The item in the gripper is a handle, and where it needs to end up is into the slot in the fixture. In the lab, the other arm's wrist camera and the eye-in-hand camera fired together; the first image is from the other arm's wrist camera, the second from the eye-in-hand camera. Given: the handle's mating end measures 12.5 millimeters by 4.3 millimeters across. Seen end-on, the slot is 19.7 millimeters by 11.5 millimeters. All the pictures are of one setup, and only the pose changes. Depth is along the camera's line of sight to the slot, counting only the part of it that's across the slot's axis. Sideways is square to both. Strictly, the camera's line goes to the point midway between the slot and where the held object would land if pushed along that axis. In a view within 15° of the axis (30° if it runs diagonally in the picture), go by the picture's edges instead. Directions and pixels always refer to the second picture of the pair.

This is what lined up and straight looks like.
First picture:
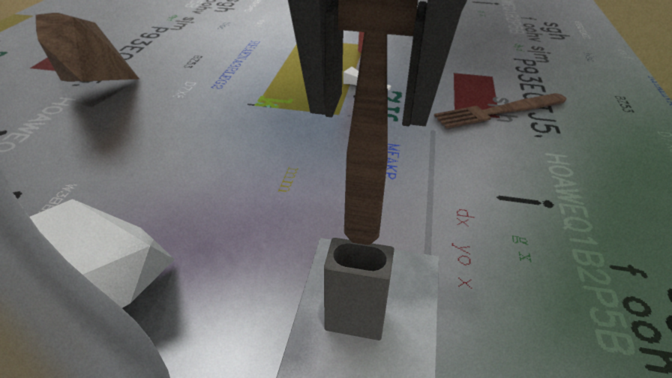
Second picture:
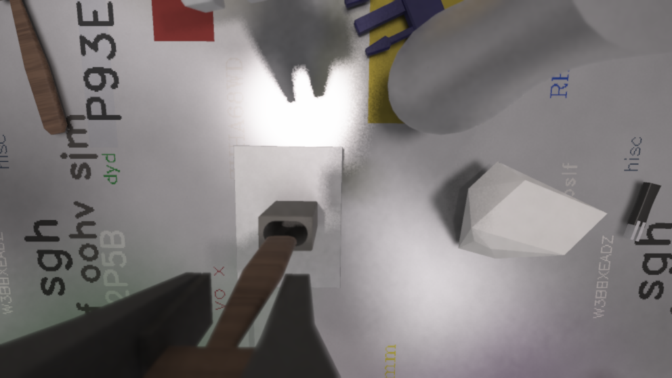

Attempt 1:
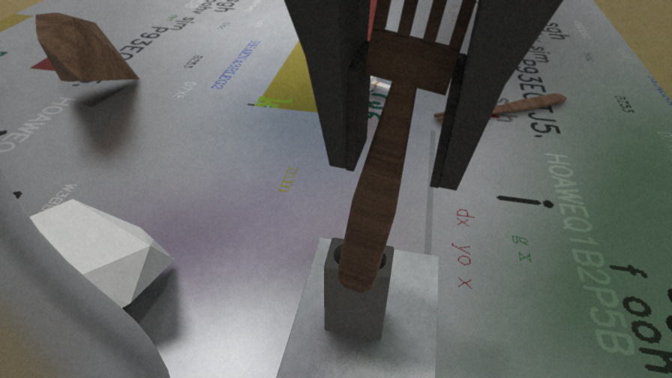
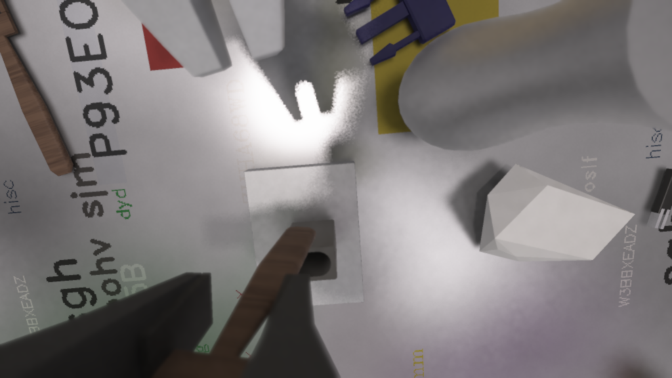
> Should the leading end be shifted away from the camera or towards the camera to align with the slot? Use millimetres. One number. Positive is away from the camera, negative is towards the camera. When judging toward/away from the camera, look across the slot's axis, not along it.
16.6
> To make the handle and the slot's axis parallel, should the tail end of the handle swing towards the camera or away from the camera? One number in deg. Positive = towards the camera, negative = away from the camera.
2
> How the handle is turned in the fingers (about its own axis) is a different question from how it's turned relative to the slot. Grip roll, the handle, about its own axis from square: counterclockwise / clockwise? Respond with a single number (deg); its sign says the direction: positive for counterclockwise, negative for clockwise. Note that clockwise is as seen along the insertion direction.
-2
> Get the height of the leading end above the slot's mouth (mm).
4.5 mm
